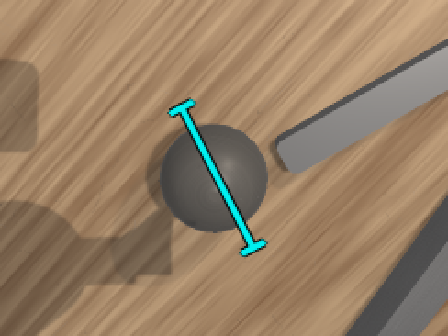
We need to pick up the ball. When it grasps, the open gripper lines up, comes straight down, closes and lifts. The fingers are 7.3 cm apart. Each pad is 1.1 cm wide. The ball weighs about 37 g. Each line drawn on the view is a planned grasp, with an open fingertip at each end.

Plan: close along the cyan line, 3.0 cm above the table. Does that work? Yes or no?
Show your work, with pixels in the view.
Open fingertips: [181, 107] and [253, 247]
Way in: clear.
The fingers overlap it by 1.9 cm from their tips.
Width at the pads: 4.6 cm
Once gripped, the pads press on it about 10° from head-on.
Weight: about 37 g
Center of mass: [213, 178], 0.2 cm horizontally from the middle of where it's gripped
The pads can hold that.
Answer: Yes
